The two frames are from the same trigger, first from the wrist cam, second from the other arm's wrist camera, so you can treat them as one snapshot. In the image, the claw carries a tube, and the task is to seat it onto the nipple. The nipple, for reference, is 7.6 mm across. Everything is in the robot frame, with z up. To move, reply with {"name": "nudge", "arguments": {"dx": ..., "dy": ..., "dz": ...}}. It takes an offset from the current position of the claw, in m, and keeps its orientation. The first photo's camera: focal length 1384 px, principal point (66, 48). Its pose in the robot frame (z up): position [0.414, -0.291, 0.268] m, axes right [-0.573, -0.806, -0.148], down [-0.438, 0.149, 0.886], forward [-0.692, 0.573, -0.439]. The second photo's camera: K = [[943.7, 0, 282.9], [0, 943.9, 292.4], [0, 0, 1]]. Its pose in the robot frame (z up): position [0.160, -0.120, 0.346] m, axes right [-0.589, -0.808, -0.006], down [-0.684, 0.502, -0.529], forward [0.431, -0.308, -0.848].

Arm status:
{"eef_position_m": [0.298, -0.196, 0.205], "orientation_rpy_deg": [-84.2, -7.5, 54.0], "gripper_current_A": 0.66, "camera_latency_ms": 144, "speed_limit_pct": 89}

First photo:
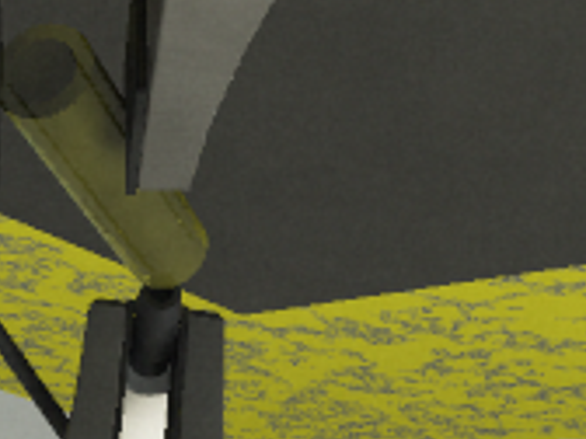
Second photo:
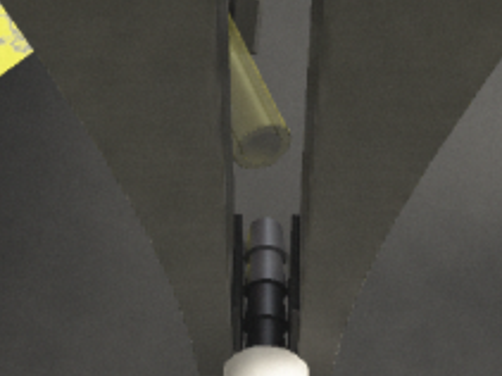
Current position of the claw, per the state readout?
[0.298, -0.196, 0.205]

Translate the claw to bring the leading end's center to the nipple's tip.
{"name": "nudge", "arguments": {"dx": -0.016, "dy": 0.011, "dz": 0.000}}

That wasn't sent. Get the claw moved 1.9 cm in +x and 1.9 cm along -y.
{"name": "nudge", "arguments": {"dx": 0.019, "dy": -0.019, "dz": 0.000}}

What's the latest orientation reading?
[-84.2, -7.5, 54.0]
